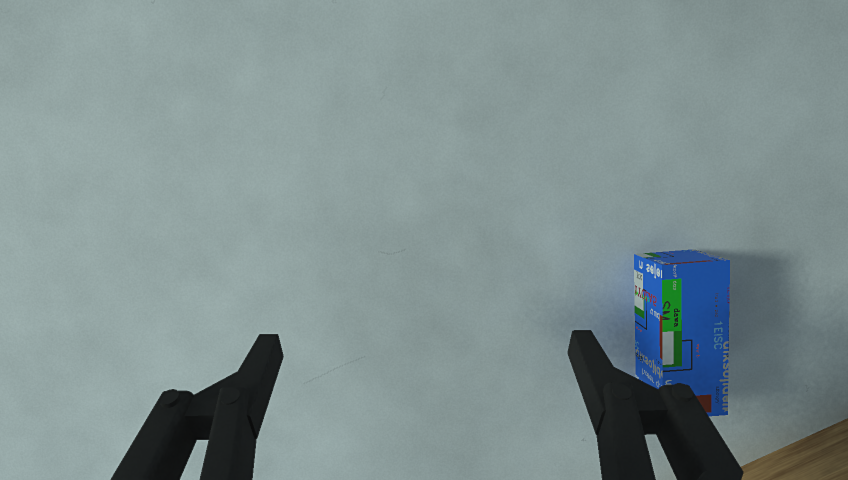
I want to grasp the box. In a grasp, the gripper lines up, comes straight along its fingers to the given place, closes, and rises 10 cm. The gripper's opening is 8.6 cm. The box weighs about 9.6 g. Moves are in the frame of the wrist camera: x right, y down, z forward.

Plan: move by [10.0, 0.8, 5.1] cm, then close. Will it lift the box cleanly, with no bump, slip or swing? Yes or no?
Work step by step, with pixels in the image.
Open fingertips: [565, 336] and [778, 334]
Their height above the table: 1.4 cm
Way in: clear.
The fingers overlap it by 1.3 cm from their tips.
Width at the pads: 2.5 cm
Once gripped, the pads press on it head-on.
Weight: about 9.6 g
Center of mass: [678, 331]
The pads can hold that.
Answer: Yes

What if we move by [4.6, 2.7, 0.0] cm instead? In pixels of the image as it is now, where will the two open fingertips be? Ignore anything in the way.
[436, 435] and [724, 431]

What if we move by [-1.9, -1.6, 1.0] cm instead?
[229, 290] and [500, 287]

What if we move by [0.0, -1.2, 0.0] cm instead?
[281, 304] and [569, 300]

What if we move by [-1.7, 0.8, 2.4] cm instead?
[253, 352] and [500, 349]

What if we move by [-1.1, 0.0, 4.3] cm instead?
[286, 321] and [508, 318]

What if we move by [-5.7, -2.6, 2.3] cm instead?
[134, 255] and [383, 252]

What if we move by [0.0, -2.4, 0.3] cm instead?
[284, 266] and [566, 262]
